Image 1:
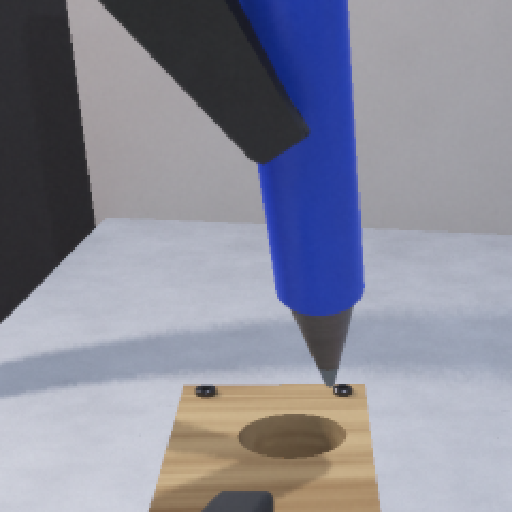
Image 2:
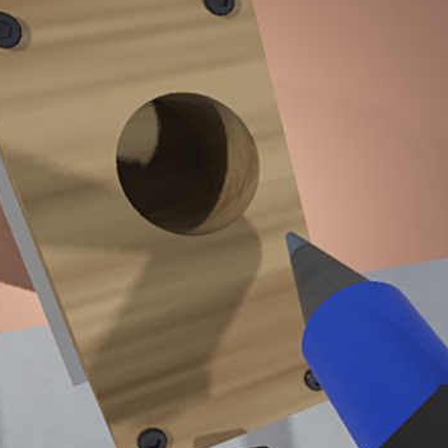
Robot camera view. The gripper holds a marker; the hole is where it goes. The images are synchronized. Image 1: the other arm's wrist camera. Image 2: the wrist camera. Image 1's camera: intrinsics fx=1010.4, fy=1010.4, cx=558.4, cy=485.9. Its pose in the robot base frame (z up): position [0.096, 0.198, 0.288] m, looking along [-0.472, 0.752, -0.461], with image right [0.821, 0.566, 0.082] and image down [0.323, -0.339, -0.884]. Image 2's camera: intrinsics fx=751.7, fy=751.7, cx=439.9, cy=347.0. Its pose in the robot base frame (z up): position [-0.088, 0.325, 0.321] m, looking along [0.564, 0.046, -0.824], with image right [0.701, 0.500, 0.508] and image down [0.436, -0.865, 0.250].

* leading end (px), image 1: (330, 384)
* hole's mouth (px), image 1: (292, 435)
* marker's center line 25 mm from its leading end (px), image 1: (320, 288)
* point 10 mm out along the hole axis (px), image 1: (291, 392)
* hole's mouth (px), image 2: (191, 165)
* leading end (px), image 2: (290, 236)
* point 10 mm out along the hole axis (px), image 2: (206, 169)
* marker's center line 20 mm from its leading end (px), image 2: (341, 308)
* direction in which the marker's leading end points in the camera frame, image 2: [-0.48, -0.60, 0.64]
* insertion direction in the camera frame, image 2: [-0.51, -0.25, 0.82]
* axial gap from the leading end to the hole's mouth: 17 mm
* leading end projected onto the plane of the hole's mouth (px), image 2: (257, 224)
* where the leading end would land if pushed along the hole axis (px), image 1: (331, 458)
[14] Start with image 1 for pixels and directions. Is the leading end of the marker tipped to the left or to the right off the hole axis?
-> right
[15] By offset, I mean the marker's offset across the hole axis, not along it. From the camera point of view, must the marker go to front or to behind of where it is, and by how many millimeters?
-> To behind, 12 mm
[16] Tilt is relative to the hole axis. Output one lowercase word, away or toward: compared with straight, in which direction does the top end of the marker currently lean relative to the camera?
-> toward
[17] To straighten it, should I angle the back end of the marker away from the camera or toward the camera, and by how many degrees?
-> Away from the camera, 23 degrees
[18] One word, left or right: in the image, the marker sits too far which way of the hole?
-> right
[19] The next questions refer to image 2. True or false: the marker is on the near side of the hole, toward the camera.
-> False
